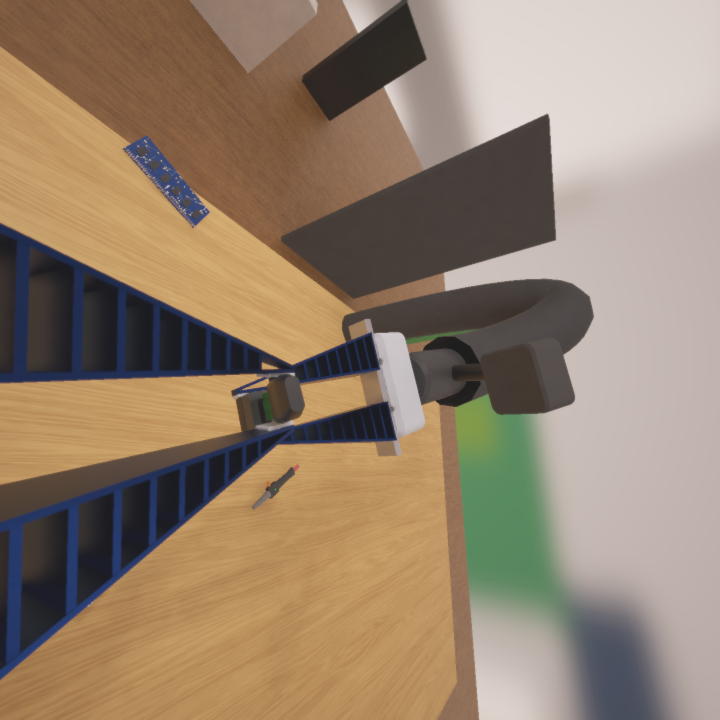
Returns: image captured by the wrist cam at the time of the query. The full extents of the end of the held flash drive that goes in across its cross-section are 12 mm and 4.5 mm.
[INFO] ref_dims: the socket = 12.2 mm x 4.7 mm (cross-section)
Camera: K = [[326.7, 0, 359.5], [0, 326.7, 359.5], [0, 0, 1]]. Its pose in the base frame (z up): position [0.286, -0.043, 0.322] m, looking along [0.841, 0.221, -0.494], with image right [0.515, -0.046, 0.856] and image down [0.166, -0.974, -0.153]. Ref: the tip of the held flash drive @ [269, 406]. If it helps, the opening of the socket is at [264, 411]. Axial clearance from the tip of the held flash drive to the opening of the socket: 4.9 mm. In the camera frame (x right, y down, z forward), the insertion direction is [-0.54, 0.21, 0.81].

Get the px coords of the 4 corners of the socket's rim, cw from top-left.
[256, 399], [267, 397], [272, 423], [262, 425]
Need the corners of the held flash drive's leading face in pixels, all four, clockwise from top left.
[261, 394], [271, 392], [277, 418], [267, 420]
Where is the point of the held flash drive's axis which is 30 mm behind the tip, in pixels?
[294, 394]
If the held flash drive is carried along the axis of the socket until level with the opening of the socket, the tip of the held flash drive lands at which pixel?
[266, 407]
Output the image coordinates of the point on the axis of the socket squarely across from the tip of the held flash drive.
[267, 410]
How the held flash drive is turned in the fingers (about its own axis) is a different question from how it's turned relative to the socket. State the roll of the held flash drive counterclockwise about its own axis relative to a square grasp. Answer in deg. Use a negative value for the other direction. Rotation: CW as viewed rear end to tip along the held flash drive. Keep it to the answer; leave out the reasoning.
9
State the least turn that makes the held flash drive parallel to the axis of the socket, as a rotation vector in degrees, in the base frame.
[3, 1, 1]
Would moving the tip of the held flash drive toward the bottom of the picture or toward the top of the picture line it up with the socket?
Down
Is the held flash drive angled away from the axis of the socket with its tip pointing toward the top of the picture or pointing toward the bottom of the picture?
Down
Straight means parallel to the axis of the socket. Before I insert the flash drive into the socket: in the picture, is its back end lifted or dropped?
Lifted
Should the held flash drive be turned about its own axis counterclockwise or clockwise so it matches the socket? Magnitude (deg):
Clockwise, 1°
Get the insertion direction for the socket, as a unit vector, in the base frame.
[0.44, 0.00, -0.90]
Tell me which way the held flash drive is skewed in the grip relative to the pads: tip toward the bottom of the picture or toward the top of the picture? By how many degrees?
Down, 15°
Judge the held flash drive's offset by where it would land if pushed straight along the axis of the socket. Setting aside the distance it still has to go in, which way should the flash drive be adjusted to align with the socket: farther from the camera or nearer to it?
Nearer
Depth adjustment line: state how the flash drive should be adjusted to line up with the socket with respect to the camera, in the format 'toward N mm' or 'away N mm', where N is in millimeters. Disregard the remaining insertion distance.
toward 1.2 mm
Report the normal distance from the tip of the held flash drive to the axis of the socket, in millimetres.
2.0 mm
